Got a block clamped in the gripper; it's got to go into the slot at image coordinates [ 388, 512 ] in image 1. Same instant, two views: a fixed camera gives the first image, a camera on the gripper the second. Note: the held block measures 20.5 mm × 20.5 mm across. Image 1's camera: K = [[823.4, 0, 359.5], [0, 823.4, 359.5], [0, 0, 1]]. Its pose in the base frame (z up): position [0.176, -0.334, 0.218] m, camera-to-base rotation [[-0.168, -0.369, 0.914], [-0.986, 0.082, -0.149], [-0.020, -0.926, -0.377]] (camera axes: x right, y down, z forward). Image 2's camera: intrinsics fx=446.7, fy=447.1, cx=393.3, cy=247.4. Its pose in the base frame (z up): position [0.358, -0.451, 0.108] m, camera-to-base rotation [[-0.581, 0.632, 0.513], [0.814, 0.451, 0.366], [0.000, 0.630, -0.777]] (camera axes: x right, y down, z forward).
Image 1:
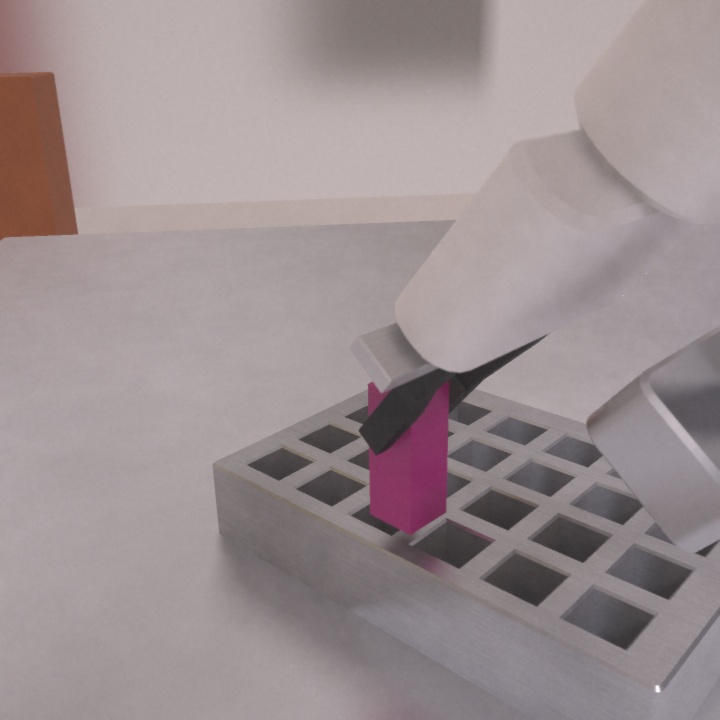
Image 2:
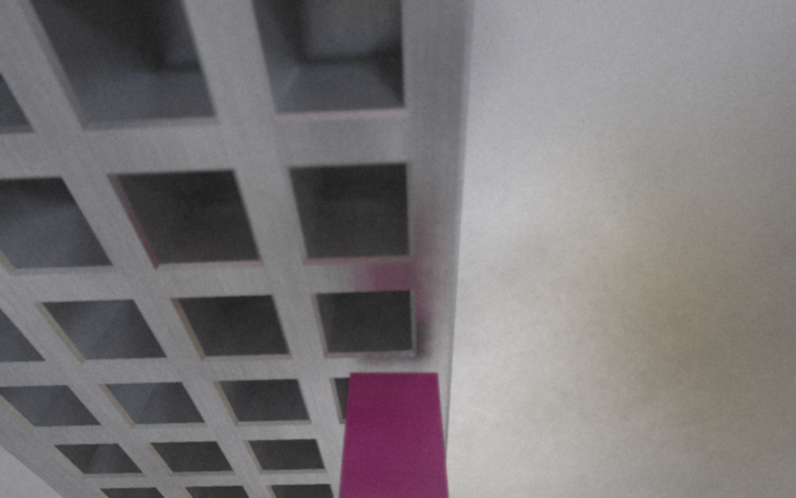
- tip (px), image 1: (408,514)
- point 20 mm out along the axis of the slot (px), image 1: (387,468)
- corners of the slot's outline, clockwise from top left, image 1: (350,513), (385,492), (425,510), (391,533)
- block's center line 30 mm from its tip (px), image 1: (408,444)
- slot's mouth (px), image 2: (375,401)
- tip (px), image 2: (393,395)
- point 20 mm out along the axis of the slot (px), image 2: (373,473)
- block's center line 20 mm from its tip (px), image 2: (393,478)
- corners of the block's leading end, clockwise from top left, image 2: (352,372), (435,372), (430,416), (356,416)
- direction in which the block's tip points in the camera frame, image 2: [0.00, -0.63, 0.78]
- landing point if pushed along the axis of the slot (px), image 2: (393,368)
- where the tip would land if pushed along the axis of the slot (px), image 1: (408,532)

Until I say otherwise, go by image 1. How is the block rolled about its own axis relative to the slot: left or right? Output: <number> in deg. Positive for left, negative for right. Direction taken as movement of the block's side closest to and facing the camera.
+3

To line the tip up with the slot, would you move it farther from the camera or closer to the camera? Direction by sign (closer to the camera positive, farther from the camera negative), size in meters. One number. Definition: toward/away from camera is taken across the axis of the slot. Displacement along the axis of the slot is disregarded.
-0.014

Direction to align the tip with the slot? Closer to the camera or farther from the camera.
farther

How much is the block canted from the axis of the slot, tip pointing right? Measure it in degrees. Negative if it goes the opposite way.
0

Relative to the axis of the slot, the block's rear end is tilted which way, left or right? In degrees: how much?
0 deg

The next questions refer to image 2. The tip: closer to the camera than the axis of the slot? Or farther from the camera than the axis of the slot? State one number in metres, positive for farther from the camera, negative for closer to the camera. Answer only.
-0.015

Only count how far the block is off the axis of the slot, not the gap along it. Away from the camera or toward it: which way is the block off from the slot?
toward

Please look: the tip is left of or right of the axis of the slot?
right

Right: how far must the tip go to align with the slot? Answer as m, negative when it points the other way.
-0.005
